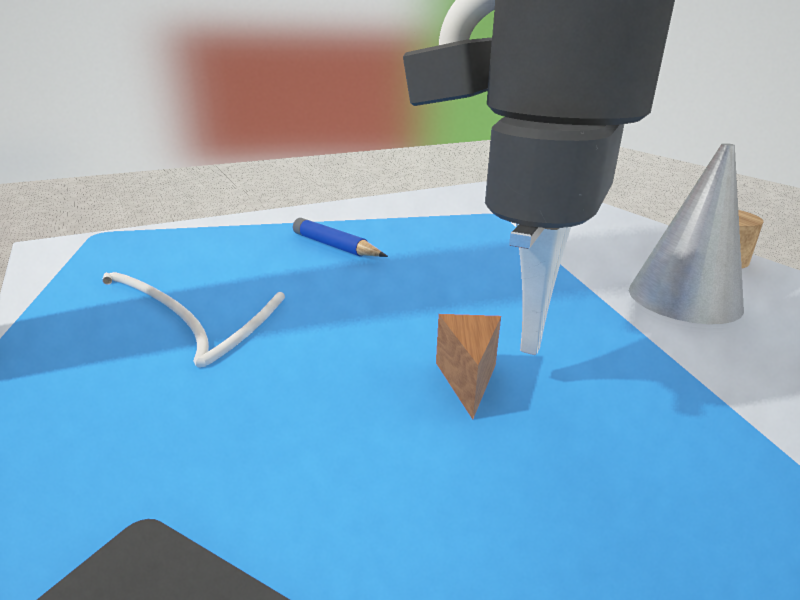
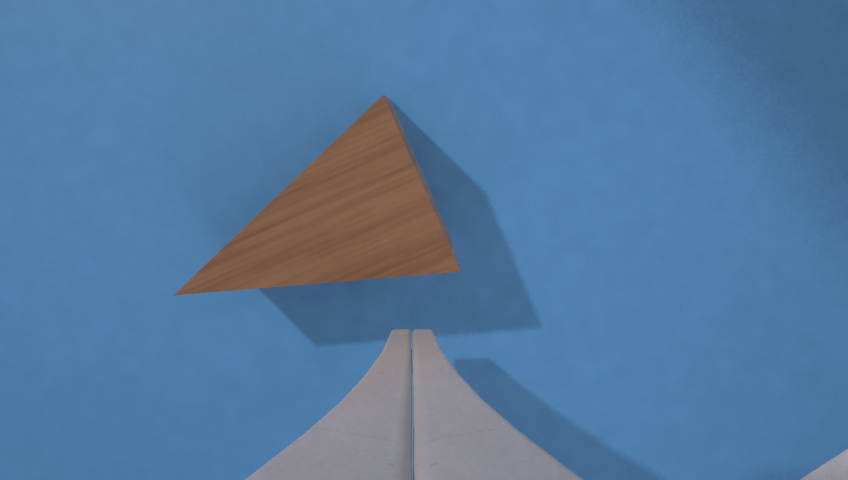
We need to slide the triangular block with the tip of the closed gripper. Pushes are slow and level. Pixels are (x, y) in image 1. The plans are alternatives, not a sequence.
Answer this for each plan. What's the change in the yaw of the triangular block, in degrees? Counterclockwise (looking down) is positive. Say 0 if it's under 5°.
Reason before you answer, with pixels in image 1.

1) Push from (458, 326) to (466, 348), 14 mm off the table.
Center of mass: (470, 356)
The line of the push goes through the center of mass.
That leaves almost no lever to turn it.
Answer: 0

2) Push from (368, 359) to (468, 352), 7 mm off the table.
Center of mass: (470, 356)
Looking along the push, its line passes 19 mm left of the center of mass.
Pushing on the left turns it clockwise.
Answer: -44

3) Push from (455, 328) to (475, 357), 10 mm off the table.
Center of mass: (470, 356)
Looking along the push, its line passes 6 mm left of the center of mass.
Pushing on the left turns it clockwise.
Answer: -15

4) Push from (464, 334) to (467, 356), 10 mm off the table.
Center of mass: (470, 356)
The line of the push goes through the center of mass.
That leaves almost no lever to turn it.
Answer: 0

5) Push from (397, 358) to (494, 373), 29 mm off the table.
Center of mass: (470, 356)
Looking along the push, its line passes 32 mm right of the center of mass.
Pushing on the right turns it counterclockwise.
Answer: 21
